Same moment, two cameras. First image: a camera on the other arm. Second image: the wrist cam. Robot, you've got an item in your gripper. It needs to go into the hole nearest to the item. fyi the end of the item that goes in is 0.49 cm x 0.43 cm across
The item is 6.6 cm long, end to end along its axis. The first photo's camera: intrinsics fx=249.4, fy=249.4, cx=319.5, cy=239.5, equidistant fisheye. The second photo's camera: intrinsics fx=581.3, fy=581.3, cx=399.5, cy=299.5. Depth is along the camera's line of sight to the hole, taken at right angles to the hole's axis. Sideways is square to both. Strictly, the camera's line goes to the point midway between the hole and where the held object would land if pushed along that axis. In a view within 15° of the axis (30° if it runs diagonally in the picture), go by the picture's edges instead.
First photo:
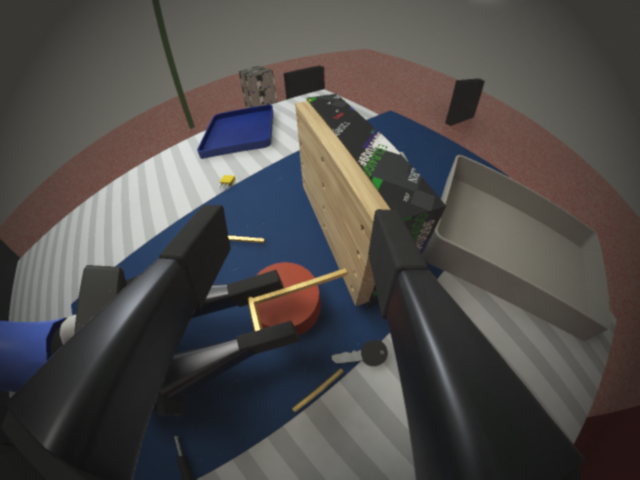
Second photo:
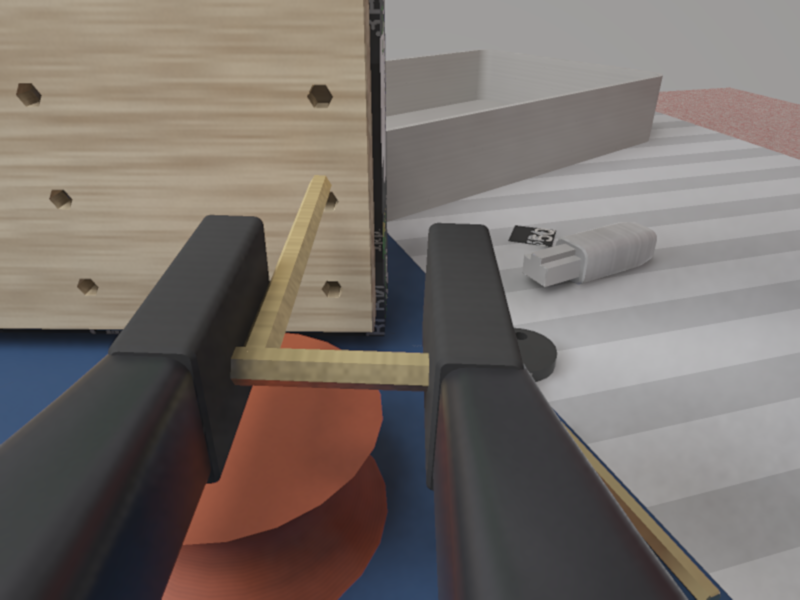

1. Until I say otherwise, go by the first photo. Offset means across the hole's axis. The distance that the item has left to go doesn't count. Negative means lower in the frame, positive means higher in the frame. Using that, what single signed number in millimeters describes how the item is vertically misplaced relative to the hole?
+3 mm
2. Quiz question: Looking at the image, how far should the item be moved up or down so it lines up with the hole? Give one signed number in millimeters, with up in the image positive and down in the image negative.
-3 mm
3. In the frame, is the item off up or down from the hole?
up
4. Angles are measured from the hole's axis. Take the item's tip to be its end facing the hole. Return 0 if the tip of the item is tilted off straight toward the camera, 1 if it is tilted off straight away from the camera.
0
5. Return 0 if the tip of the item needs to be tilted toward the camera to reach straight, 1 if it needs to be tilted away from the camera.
1
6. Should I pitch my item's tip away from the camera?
Yes.
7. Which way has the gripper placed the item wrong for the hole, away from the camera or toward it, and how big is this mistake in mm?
Toward the camera, 6 mm.
